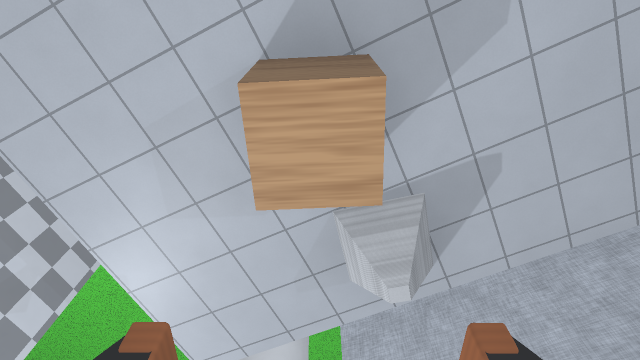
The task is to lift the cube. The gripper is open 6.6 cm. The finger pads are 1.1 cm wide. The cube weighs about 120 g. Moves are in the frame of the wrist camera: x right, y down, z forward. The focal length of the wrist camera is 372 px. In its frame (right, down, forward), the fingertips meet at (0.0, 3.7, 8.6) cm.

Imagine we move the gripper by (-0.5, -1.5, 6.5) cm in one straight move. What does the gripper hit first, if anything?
Nothing

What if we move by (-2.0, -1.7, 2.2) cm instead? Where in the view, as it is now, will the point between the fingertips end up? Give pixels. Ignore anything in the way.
(249, 250)

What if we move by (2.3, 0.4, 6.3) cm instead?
(377, 283)

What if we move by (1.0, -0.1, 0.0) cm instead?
(363, 339)
